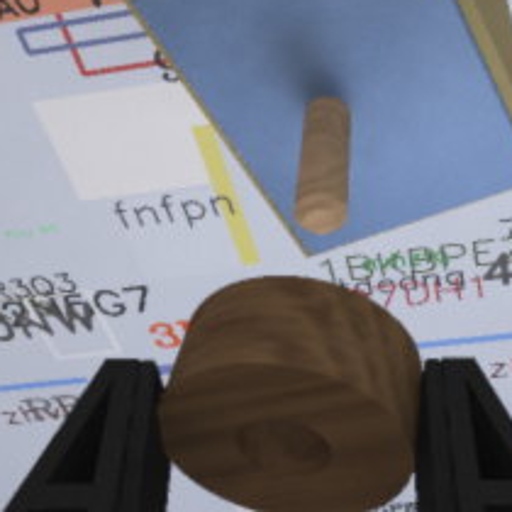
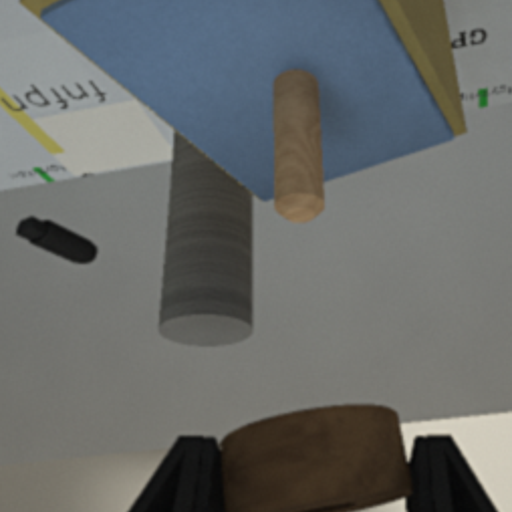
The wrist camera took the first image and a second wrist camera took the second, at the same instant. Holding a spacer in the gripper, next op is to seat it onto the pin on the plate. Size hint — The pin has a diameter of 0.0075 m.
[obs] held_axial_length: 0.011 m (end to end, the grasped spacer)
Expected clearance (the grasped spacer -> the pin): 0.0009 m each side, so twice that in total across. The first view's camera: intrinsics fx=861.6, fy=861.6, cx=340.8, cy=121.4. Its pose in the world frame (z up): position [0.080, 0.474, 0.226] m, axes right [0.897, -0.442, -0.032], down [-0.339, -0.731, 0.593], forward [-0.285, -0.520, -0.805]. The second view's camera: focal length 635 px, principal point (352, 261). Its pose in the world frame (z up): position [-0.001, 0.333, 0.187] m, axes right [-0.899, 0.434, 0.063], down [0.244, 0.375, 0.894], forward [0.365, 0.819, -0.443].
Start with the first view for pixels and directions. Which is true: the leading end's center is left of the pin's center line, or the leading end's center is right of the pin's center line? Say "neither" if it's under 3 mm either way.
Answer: neither
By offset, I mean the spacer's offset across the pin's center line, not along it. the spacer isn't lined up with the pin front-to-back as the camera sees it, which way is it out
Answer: forward, toward the camera
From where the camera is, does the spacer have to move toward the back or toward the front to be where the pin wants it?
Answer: back
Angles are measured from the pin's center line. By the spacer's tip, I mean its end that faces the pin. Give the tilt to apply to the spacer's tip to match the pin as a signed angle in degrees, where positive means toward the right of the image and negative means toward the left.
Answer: -6°
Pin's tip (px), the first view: (319, 221)
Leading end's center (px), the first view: (303, 357)
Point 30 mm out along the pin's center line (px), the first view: (305, 409)
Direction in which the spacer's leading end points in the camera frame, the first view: [0.14, -0.58, 0.80]
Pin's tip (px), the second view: (300, 215)
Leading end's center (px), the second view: (310, 429)
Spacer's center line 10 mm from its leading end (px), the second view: (321, 504)
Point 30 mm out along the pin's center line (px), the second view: (306, 419)
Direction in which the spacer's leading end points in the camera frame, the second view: [-0.17, -0.88, 0.43]
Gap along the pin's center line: 30 mm
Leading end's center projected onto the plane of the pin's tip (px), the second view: (304, 242)
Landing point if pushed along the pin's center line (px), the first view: (318, 174)
